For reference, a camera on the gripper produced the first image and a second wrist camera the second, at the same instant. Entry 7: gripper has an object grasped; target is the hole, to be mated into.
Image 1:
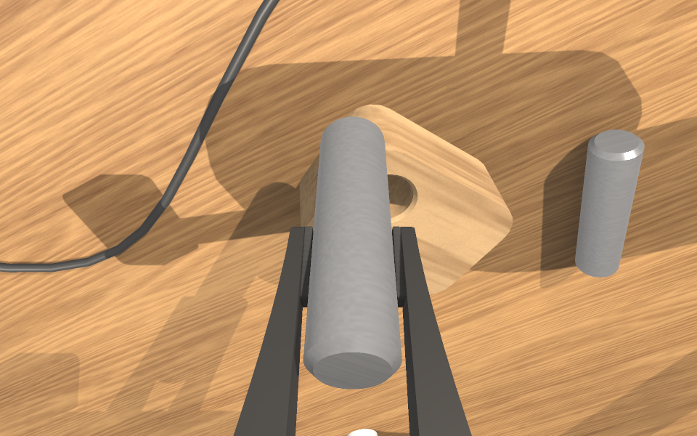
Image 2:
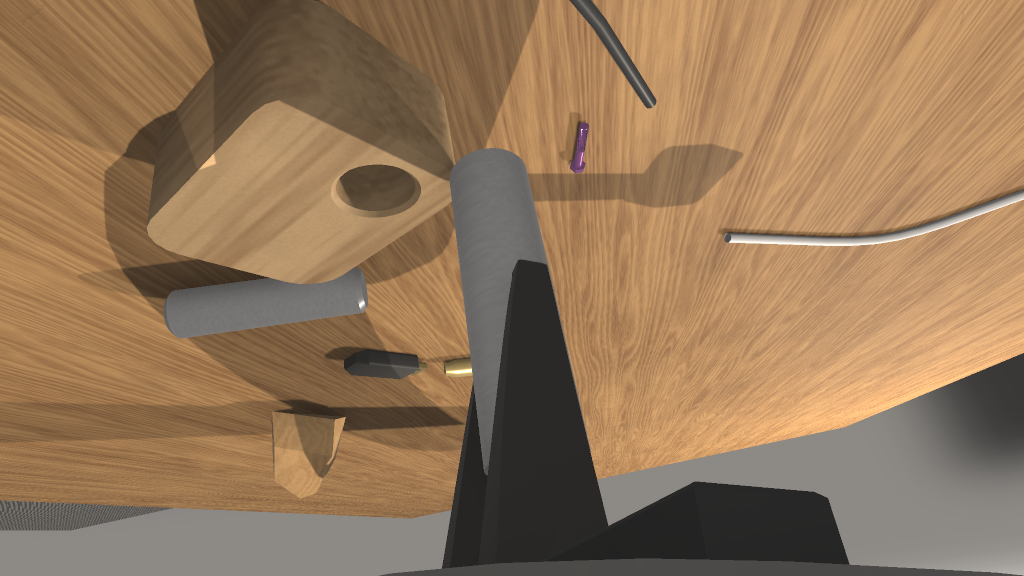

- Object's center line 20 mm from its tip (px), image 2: [498, 234]
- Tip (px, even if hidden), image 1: [352, 139]
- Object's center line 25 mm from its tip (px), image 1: [352, 196]
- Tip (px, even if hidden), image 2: [487, 171]
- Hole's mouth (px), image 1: [385, 200]
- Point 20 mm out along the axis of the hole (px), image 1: [396, 241]
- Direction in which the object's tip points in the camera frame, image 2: [-0.15, -0.83, 0.54]
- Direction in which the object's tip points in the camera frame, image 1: [0.00, -0.71, 0.70]
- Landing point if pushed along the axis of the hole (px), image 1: [352, 137]

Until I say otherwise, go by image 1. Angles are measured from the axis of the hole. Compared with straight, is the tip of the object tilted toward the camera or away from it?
The tip is tilted 3° toward the camera.

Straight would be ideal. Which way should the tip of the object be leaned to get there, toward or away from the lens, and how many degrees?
Away from the lens, 3°

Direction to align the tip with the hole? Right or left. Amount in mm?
6 mm right

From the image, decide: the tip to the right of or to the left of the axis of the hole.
Left
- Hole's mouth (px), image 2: [376, 192]
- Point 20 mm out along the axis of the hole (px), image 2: [383, 261]

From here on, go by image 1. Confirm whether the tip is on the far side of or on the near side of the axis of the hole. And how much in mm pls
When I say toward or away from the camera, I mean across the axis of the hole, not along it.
28 mm to the near side
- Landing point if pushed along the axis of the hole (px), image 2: [486, 168]

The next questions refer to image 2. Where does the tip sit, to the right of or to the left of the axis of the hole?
Right

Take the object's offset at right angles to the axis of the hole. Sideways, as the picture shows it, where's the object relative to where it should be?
Too far right
